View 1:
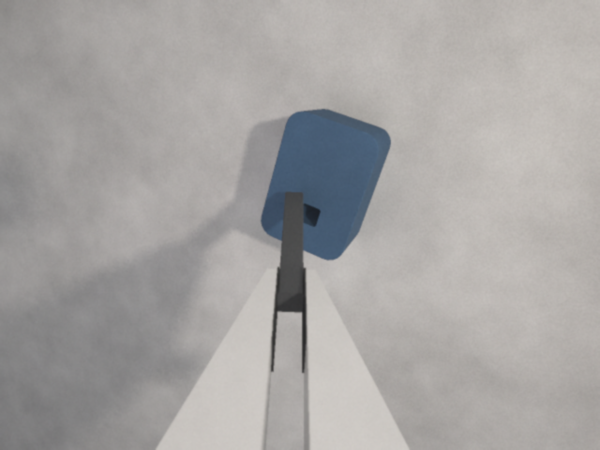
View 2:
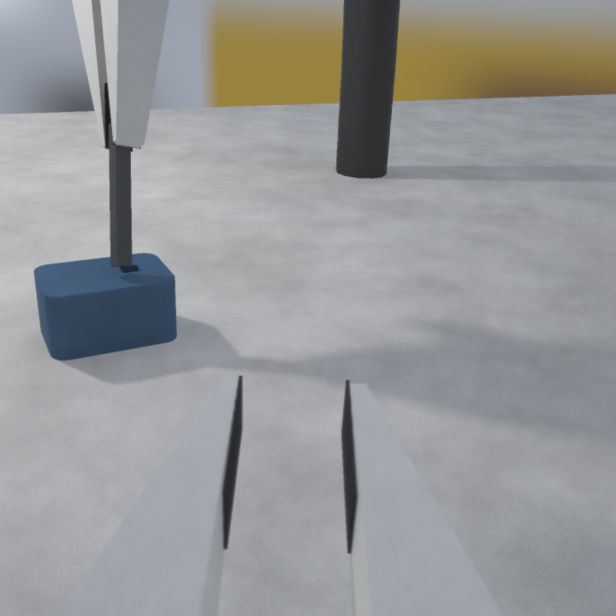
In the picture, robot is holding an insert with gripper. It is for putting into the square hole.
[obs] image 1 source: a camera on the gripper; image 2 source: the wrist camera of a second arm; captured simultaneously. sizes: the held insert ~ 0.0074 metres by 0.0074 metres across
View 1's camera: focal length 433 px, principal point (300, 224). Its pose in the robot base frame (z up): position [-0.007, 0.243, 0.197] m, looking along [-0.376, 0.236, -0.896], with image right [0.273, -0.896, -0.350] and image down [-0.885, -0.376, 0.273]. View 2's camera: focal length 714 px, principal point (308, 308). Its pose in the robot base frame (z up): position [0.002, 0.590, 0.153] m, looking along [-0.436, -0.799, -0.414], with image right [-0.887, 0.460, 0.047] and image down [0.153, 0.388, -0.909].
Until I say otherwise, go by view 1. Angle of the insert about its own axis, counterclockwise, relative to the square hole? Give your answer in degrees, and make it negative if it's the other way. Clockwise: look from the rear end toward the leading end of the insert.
12
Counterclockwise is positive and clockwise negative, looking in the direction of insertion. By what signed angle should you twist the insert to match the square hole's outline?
-12°
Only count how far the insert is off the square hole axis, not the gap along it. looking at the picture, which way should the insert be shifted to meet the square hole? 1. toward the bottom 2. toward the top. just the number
1
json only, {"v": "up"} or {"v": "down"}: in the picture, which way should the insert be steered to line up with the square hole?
{"v": "down"}
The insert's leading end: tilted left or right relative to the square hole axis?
Left
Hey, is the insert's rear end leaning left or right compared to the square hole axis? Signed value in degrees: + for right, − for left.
20
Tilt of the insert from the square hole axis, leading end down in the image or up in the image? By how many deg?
Up, 14°
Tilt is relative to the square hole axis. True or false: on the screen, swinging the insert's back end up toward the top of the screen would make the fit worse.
False
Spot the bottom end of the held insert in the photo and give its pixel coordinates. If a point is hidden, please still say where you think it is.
(293, 200)
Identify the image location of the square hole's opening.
(309, 215)
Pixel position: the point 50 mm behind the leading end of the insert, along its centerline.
(291, 274)
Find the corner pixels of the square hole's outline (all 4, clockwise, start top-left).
(303, 202), (321, 209), (315, 227), (297, 220)
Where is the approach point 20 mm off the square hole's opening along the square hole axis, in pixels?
(291, 228)
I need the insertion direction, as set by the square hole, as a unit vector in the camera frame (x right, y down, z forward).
[0.35, -0.27, 0.90]
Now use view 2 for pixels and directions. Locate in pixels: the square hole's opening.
(130, 268)
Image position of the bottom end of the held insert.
(121, 266)
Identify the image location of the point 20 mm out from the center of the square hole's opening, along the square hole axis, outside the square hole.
(127, 227)
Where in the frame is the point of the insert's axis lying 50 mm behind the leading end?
(119, 153)
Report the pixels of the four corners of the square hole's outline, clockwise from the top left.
(118, 266), (136, 264), (141, 270), (123, 273)
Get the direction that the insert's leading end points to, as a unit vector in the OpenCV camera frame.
[0.01, 1.00, 0.00]
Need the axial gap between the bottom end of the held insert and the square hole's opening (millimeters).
4.7 mm
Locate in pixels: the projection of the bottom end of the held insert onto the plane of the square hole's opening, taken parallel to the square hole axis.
(122, 275)
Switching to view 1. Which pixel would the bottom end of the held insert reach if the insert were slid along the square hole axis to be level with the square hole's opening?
(297, 197)
